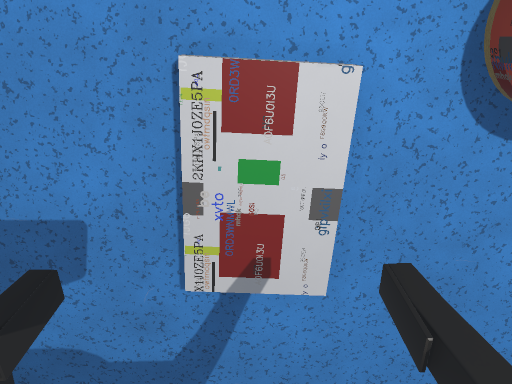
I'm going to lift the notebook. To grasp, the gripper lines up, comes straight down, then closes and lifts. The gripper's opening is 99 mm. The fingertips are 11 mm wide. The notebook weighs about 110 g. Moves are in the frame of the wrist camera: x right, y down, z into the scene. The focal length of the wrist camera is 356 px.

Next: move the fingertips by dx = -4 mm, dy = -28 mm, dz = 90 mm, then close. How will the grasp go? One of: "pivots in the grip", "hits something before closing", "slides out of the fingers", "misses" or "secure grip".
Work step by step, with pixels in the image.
Open fingertips: (142, 192) and (318, 190)
Their height above the table: 7 mm
Way in: a finger hits the notebook at (321, 184).
Answer: hits something before closing

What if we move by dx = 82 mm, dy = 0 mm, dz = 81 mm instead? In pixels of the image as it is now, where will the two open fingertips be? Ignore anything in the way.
(297, 245) and (481, 241)

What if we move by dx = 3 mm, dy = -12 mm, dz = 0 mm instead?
(71, 244) and (390, 239)

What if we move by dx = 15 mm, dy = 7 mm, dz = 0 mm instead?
(110, 305) and (429, 299)

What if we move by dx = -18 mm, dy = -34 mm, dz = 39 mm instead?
(68, 178) and (305, 175)

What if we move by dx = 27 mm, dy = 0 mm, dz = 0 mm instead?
(148, 283) and (466, 278)

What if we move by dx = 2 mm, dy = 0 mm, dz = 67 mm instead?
(138, 249) and (336, 245)

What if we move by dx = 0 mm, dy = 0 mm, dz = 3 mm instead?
(67, 281) and (376, 275)
